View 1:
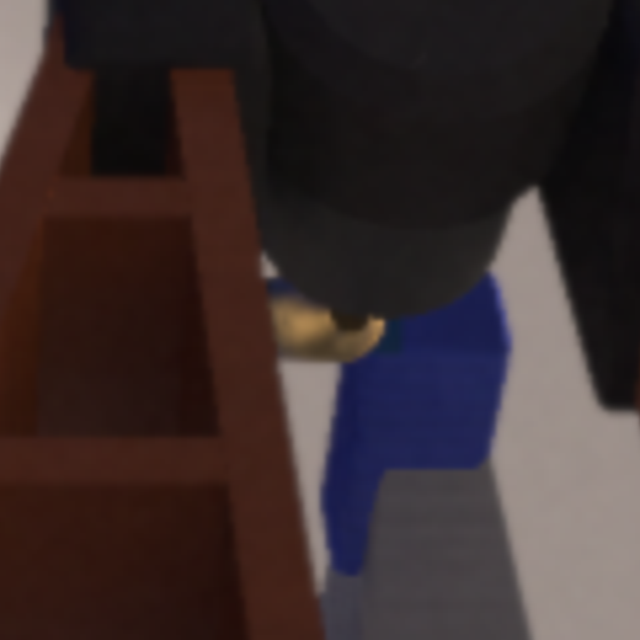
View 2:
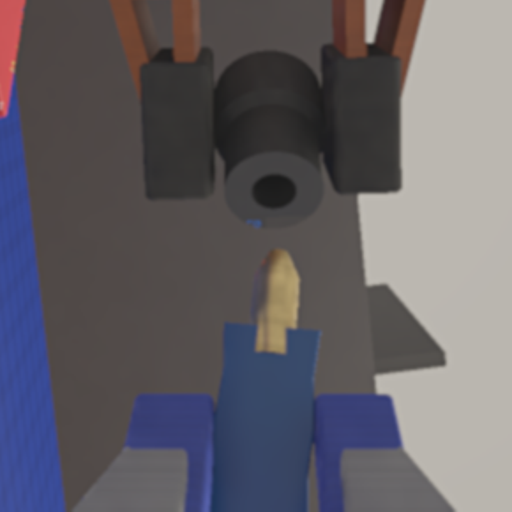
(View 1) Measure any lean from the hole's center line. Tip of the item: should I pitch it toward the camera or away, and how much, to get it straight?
Away, 23°

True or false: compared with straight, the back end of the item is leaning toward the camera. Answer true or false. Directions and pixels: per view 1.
false

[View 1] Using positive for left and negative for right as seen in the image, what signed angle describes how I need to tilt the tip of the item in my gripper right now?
14°
